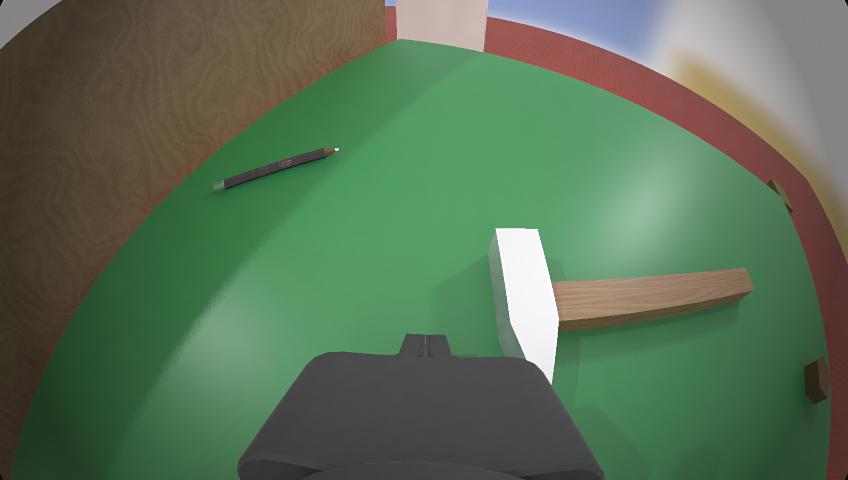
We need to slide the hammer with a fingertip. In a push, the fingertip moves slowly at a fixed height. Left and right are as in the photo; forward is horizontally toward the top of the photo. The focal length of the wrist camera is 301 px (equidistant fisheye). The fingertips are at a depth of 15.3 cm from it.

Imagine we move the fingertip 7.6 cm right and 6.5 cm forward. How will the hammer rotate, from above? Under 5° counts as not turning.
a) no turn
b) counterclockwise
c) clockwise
c
